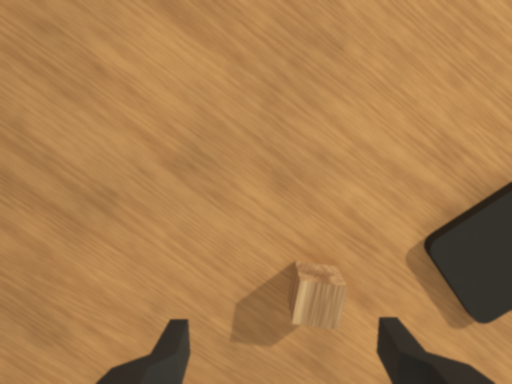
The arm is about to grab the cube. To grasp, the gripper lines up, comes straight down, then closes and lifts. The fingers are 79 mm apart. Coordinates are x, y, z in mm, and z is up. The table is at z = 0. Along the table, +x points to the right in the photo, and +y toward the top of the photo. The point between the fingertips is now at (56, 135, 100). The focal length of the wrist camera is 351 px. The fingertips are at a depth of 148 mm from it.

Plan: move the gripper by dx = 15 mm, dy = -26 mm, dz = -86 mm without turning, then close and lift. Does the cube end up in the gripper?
Yes

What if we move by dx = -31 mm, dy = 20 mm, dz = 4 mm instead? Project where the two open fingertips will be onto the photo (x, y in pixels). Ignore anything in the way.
(107, 299) and (306, 297)

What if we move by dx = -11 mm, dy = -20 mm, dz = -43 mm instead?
(185, 320) and (328, 319)

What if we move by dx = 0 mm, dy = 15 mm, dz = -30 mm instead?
(199, 271) and (359, 270)
